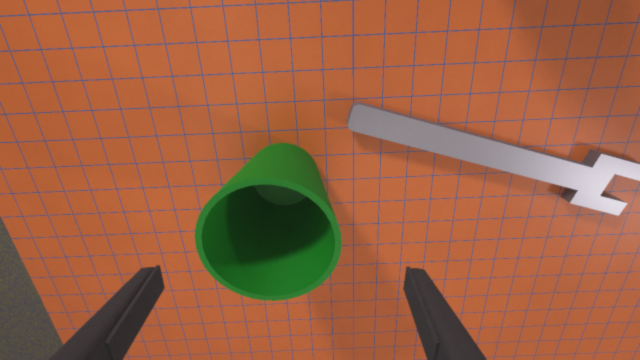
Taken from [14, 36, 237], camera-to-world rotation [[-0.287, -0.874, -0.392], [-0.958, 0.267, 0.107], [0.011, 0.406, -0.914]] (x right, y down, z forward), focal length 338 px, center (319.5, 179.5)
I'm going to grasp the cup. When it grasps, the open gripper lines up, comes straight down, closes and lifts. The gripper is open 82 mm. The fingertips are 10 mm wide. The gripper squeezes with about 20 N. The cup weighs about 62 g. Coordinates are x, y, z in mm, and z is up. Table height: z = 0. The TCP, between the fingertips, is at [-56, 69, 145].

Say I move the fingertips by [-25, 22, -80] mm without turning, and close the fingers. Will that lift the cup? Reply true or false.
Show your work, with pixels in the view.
Open fingertips: [205, 226] and [344, 227]
Their height above the table: 65 mm
Way in: clear.
The fingers overlap it by 25 mm from their tips.
Width at the pads: 74 mm
Once gripped, the pads press on it head-on.
Weight: about 62 g
Center of mass: [278, 202], 6 mm horizontally from the middle of where it's gripped
The pads can hold that.
Answer: true
